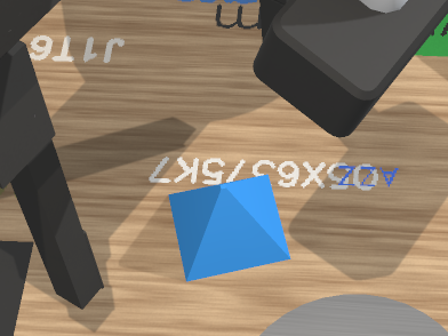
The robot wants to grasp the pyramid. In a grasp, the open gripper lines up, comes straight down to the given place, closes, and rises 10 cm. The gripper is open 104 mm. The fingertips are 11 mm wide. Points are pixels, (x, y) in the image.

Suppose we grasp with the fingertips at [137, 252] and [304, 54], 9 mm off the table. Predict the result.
A finger catches its edge, and pushes it aside.
